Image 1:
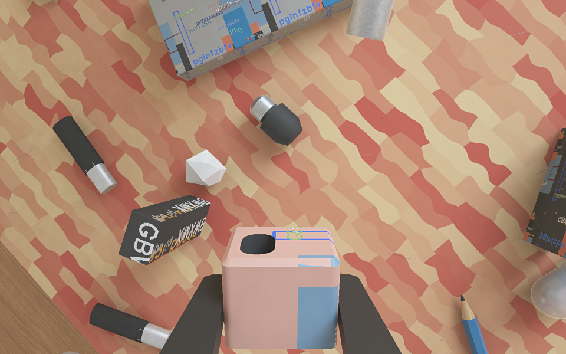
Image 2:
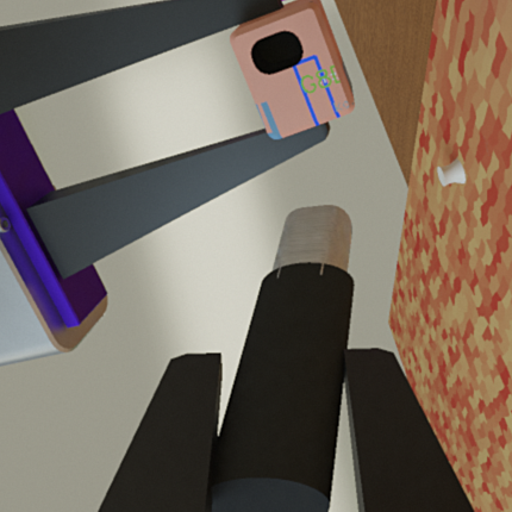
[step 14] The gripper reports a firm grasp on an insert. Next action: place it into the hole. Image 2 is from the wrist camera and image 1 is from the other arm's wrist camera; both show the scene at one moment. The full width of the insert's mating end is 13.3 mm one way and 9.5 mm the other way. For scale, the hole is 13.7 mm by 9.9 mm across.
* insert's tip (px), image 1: [363, 37]
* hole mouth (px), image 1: [258, 243]
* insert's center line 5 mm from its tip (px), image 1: [369, 16]
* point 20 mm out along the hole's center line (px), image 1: [256, 175]
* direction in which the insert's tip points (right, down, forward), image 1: [-0.18, 0.90, 0.41]
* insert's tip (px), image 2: [318, 224]
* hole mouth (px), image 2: [277, 52]
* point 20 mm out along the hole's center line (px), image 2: [271, 66]
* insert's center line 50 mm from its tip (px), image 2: [277, 437]
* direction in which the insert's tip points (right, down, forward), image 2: [0.13, -0.50, 0.86]
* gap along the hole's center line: 55.8 mm
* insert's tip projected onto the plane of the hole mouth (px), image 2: [321, 145]
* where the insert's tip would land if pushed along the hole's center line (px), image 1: [353, 240]
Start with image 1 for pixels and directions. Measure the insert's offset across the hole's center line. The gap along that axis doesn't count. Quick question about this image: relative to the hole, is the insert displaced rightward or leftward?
It's displaced rightward.
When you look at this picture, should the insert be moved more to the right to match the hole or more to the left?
left
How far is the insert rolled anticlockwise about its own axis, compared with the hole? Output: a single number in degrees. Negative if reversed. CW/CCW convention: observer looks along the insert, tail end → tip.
-10
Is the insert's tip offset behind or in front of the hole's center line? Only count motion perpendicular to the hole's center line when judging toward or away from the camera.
behind
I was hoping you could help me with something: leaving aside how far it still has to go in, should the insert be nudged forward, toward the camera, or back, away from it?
forward
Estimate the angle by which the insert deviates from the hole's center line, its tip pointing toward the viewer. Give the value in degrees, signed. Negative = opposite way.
-10
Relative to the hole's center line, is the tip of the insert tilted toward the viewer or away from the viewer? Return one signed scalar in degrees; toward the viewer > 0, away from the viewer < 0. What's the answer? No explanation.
-10
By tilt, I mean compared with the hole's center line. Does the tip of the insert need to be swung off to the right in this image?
Yes.
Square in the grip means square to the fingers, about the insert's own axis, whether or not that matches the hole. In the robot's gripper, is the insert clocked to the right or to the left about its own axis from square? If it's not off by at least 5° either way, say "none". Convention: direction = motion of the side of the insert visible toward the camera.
right
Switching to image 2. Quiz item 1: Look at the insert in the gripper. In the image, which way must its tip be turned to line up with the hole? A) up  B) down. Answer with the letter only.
B
